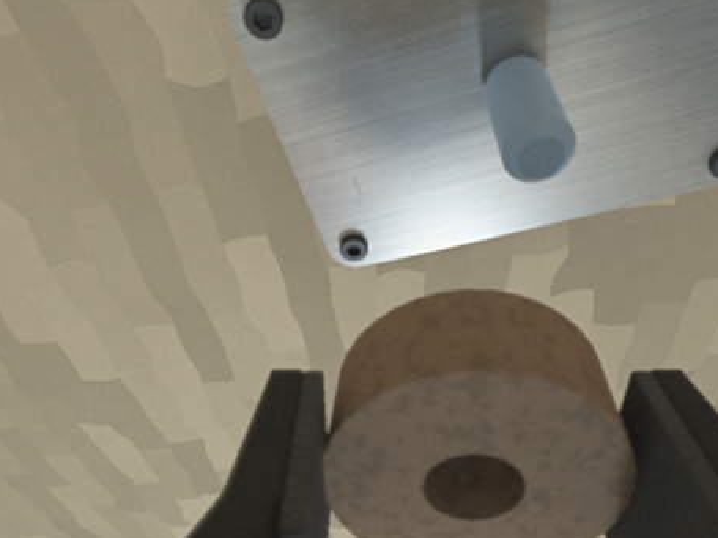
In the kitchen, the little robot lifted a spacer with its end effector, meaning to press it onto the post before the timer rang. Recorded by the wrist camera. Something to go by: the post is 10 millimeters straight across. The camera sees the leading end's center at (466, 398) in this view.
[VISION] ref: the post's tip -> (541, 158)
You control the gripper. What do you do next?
Tilt the spacer's back end 10.6° to the far side, pivoting on its leading end. Shift the spacer 16.6 mm right and 21.0 mm to the near side. Then slide it straight on.

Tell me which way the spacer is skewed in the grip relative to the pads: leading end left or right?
Right
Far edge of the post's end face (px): (543, 177)
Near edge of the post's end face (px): (538, 137)
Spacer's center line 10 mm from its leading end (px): (470, 451)
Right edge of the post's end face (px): (565, 151)
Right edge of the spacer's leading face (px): (602, 374)
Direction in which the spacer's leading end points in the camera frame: [0.08, -0.61, 0.79]
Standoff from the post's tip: 21.0 mm
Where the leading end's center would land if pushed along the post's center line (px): (453, 296)
